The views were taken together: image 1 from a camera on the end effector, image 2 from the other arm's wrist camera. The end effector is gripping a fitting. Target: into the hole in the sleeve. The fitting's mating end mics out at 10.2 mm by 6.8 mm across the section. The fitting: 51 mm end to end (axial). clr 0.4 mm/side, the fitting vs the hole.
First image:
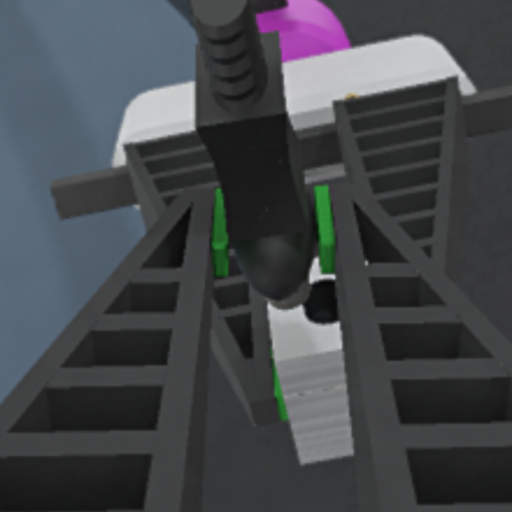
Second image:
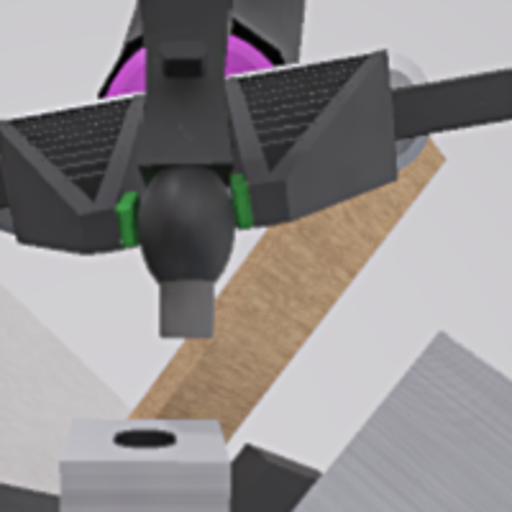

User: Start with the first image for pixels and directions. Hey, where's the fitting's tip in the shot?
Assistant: (287, 284)
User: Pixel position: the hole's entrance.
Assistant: (325, 301)
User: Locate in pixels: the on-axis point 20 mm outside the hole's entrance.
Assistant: (305, 201)
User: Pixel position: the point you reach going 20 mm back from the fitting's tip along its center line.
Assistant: (264, 189)
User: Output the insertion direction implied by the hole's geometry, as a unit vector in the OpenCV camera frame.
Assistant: [0.19, 0.83, 0.53]
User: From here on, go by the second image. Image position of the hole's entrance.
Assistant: (145, 438)
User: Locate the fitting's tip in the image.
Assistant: (186, 338)
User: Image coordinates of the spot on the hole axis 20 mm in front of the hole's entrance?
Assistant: (145, 268)
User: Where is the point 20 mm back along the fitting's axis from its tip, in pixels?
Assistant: (186, 171)
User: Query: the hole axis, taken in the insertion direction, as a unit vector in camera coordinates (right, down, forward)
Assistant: [0.00, 0.96, 0.27]
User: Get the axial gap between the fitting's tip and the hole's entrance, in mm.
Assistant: 11.1
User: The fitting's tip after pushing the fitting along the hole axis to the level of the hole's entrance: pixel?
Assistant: (185, 426)
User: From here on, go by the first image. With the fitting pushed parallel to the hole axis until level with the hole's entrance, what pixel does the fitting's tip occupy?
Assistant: (299, 338)
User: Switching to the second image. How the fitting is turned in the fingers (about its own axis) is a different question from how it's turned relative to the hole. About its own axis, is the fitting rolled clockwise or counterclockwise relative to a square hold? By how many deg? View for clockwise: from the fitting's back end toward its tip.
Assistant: 1.9 deg counterclockwise
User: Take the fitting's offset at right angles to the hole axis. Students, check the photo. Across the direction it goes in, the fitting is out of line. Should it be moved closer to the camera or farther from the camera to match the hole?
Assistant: Closer
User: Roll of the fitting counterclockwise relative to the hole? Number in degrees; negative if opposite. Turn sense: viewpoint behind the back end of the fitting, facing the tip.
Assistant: -3.5
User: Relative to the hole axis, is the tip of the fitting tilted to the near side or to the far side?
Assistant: near side
